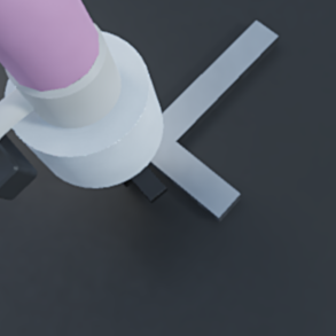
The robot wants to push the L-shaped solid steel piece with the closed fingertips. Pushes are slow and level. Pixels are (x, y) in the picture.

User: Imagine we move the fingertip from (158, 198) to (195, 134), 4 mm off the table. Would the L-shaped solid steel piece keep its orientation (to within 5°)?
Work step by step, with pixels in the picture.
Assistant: In the picture, it goes mostly up.
The center of mass is at (205, 117).
The push's line passes through the center of mass.
Pushing up, through the center of mass, slides it with almost no turn.
Answer: Yes.
